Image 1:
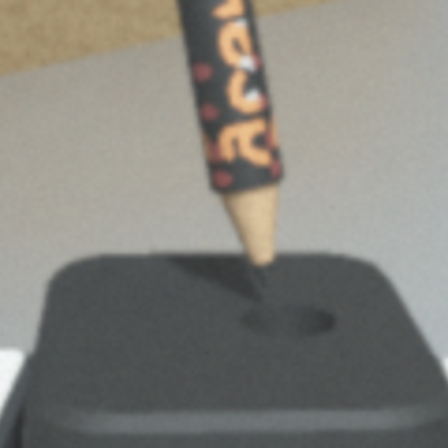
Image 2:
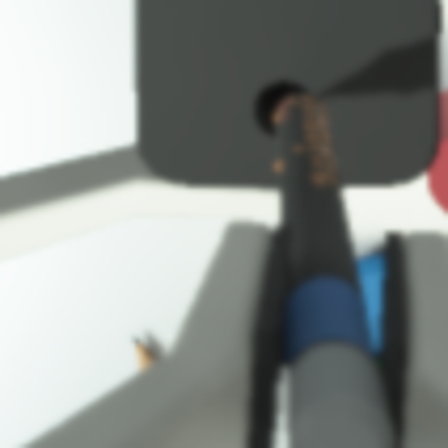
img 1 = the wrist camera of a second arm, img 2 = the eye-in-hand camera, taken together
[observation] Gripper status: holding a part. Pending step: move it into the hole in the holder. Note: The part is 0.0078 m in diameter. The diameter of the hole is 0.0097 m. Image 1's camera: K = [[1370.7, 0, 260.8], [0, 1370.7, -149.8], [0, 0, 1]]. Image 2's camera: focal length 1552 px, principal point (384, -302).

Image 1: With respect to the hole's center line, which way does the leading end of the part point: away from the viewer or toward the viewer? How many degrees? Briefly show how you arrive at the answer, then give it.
If it were straight, the part would be seen about 73° from end-on
It's seen about 76° from end-on
Its back end leans 76 - 73 = 3° away from the viewer, so its leading end points toward the viewer
Answer: toward, 3°
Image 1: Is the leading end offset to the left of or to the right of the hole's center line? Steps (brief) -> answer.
Leading end at (266, 285), hole at (288, 320)
Gap along the axis ≈ 2.6 mm
Pushed straight in, it lands at (266, 311)
Its miss has a component of 22.3 px to the left
Scale that way ≈ 9.95 px/mm
Offset = 22.3 / 9.95 = 2.2 mm
Answer: left
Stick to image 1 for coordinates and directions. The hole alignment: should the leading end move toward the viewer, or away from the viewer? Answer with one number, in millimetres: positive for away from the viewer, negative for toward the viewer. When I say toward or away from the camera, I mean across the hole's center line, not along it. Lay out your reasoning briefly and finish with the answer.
Image 1: leading end at (266, 285), hole at (288, 320)
Image 2: leading end at (301, 104), hole at (284, 109)
Let g be the gap along the axis, d the offset away from image 1's camera, and s the offset to the right in image 1
s ≈ -2.2 mm
In image 1 it looks 3.3 mm out along the axis: 0.95 g + 0.32 d = 3.3
In image 2 it looks 2.4 mm across the axis (right is positive): 1.0 d + 0.04 s = 2.4
Solving: g = 2.6 mm, d = 2.5 mm
Answer: -2.5
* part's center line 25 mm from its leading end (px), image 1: (221, 42)
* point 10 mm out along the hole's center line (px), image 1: (290, 219)
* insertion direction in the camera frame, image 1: [-0.02, 1.00, 0.00]
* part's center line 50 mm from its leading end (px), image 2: (310, 188)
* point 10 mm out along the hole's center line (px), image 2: (279, 137)
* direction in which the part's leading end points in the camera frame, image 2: [-0.08, 0.06, 1.00]
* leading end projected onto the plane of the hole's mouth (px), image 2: (302, 98)
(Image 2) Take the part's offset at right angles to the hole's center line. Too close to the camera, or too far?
Too close.
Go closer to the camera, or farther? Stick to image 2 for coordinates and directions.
Farther.
